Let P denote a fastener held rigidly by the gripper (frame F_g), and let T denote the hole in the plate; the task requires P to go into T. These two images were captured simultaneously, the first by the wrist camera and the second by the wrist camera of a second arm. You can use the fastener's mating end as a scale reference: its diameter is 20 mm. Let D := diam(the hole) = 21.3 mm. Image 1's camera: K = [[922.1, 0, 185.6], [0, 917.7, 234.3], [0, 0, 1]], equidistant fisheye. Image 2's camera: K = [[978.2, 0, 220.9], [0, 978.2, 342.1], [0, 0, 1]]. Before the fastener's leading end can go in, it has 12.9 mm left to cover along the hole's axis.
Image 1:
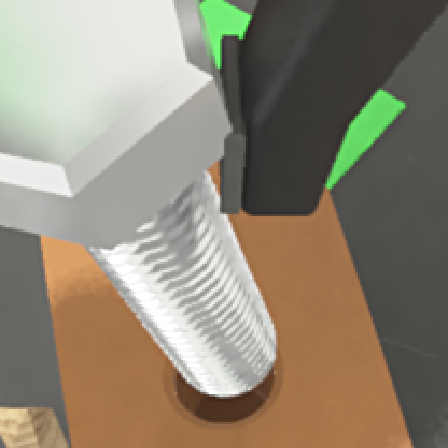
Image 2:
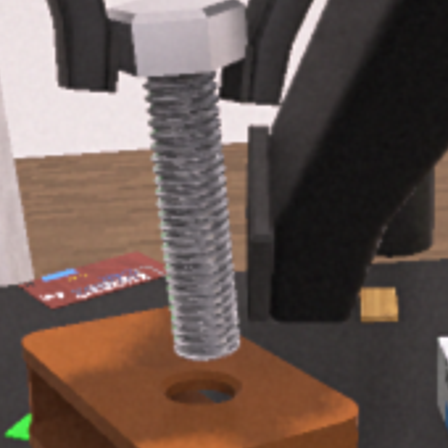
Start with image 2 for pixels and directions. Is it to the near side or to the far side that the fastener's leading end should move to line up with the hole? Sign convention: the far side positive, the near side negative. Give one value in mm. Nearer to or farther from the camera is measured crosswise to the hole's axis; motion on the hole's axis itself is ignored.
-0.3
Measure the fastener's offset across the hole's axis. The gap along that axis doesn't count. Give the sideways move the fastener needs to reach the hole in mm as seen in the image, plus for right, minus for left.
-2.0 mm
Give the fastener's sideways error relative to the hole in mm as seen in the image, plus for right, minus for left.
+2.0 mm
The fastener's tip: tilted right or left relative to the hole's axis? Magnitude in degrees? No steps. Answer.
5 deg right
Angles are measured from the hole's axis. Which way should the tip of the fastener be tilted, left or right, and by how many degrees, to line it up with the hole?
Left, 5 degrees
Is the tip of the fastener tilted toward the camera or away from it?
away
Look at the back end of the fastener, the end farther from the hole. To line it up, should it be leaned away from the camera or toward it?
Away
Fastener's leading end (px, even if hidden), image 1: (227, 349)
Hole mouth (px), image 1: (222, 372)
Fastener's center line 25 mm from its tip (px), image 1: (200, 302)
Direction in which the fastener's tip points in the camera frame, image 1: [0.23, 0.44, 0.87]
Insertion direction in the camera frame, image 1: [0.11, 0.50, 0.86]
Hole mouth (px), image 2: (200, 386)
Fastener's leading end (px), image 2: (207, 346)
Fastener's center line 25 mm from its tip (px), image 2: (199, 268)
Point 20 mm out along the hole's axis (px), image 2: (200, 324)
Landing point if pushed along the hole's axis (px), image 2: (207, 386)
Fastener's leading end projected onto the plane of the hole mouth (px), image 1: (232, 373)
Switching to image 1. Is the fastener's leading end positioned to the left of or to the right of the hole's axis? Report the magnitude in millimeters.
1.9 mm right
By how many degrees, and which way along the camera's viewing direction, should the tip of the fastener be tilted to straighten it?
3° toward the camera
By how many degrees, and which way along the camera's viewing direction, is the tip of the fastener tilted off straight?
3° away from the camera
